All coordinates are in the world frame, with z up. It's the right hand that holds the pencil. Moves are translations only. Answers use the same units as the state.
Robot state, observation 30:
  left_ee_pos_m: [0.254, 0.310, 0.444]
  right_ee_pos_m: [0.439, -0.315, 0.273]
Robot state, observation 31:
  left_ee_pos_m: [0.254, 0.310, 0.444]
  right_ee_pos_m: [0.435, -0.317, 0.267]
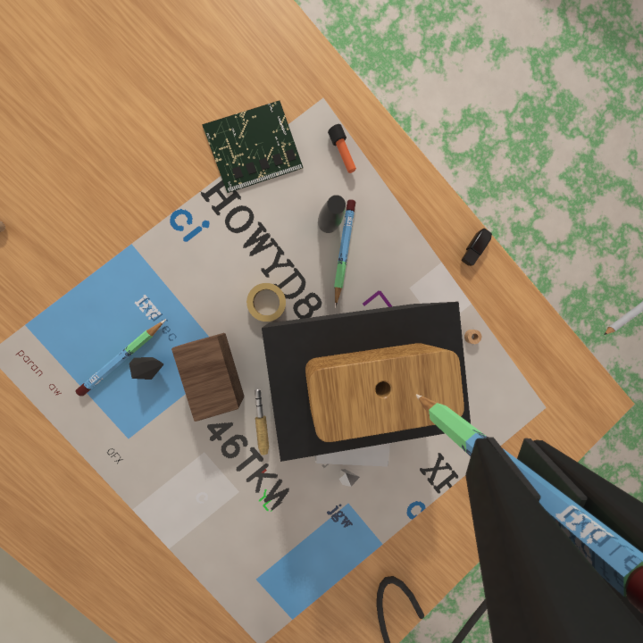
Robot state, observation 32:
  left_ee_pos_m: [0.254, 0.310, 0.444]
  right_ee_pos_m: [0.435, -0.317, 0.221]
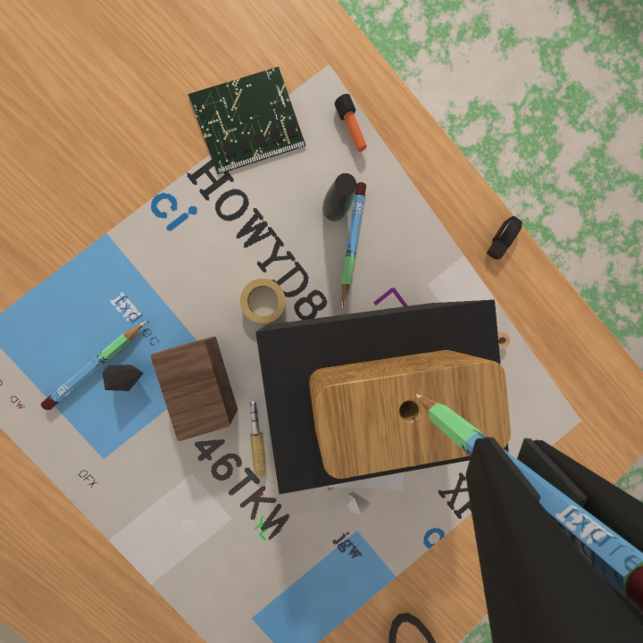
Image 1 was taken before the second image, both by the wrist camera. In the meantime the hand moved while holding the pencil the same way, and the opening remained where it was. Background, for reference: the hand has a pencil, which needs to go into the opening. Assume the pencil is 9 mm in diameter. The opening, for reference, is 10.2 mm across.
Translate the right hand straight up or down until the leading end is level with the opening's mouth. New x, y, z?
[0.435, -0.317, 0.217]
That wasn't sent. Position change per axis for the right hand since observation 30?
[-0.004, -0.002, -0.052]
